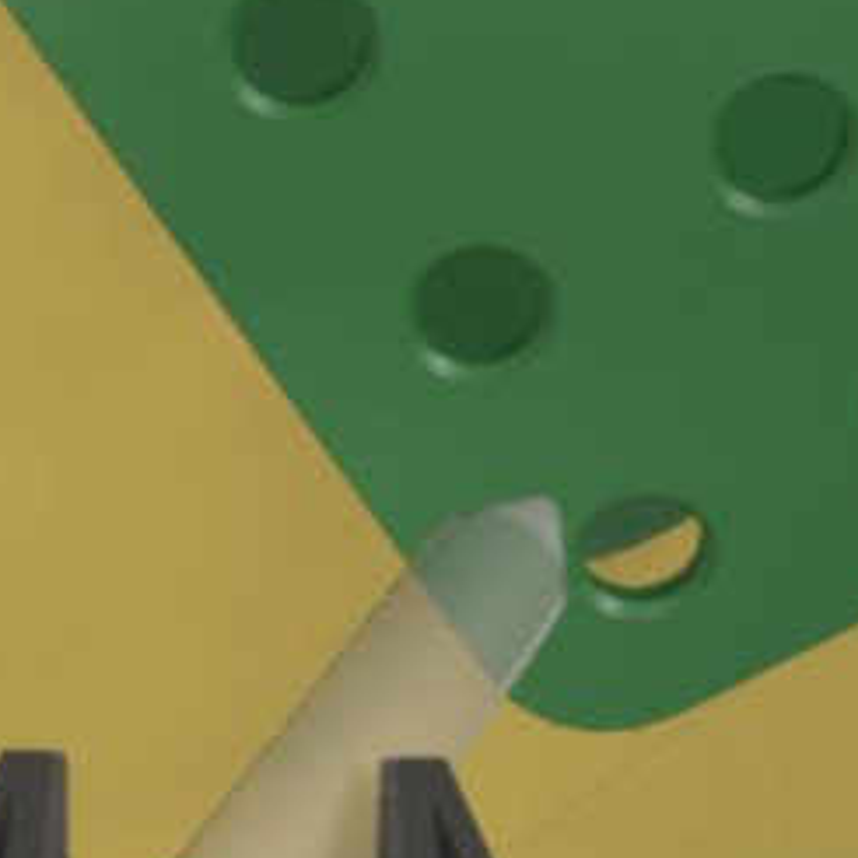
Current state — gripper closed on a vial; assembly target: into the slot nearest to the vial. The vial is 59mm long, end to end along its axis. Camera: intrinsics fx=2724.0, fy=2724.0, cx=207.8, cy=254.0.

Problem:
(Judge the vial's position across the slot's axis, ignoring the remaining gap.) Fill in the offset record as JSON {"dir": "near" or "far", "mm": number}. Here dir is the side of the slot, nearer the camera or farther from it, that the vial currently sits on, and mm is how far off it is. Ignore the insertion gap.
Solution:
{"dir": "near", "mm": 5}
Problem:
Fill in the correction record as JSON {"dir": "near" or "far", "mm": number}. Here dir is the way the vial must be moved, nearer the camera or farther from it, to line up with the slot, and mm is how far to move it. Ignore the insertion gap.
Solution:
{"dir": "far", "mm": 5}
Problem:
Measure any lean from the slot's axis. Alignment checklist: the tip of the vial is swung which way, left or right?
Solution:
right
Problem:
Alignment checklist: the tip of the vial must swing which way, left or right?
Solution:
left
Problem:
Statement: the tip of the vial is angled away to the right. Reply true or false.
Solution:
true
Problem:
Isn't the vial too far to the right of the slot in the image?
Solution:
Yes
